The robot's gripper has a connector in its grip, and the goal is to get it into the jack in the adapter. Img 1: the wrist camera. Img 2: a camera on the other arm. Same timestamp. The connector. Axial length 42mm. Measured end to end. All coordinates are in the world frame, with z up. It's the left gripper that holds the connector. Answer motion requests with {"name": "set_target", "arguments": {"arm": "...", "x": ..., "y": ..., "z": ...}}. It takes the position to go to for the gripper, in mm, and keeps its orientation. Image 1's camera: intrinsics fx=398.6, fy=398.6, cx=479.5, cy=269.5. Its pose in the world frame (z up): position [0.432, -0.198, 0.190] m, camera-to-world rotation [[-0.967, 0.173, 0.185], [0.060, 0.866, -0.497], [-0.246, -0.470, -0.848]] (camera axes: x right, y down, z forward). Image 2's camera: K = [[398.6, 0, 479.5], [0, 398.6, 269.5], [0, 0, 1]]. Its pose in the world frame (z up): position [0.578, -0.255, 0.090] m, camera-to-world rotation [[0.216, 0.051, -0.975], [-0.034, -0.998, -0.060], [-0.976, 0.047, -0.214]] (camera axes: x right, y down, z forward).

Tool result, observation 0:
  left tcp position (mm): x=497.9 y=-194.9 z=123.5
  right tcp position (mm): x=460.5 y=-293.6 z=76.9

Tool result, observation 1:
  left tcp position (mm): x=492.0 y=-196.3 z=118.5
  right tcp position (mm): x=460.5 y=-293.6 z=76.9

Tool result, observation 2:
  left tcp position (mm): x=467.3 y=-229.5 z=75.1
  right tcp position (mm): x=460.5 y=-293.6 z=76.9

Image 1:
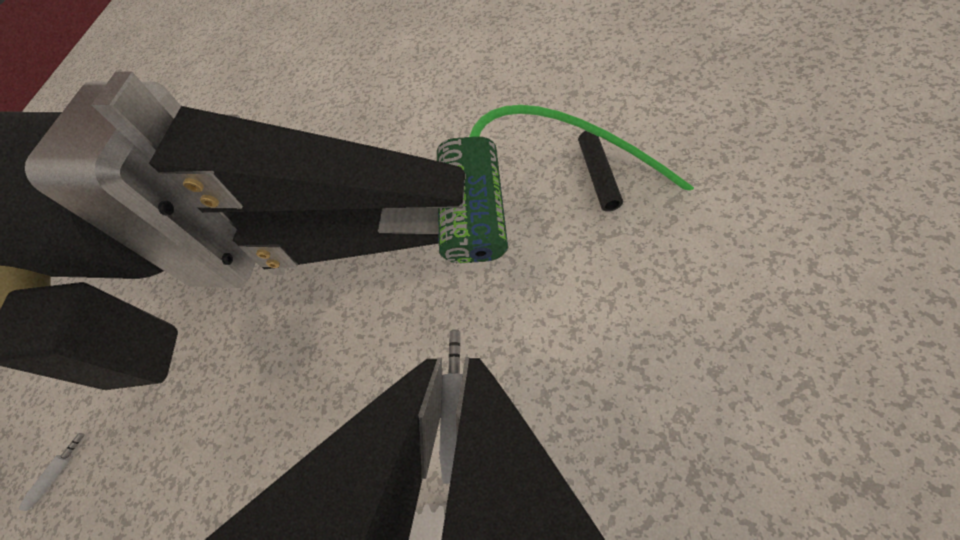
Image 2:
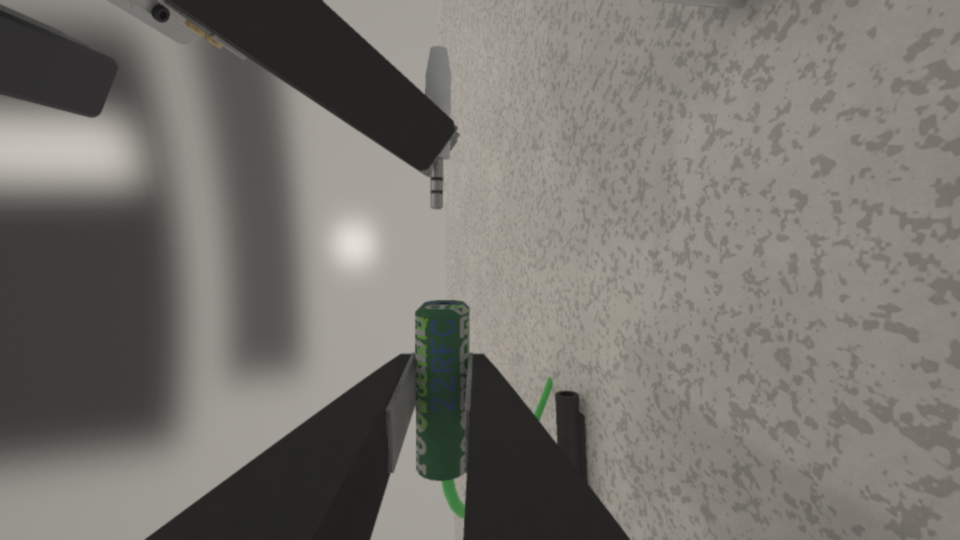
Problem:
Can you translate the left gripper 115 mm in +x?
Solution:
{"name": "set_target", "arguments": {"arm": "left", "x": 582.3, "y": -229.5, "z": 75.1}}

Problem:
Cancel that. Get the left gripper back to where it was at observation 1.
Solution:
{"name": "set_target", "arguments": {"arm": "left", "x": 492.0, "y": -196.3, "z": 118.5}}
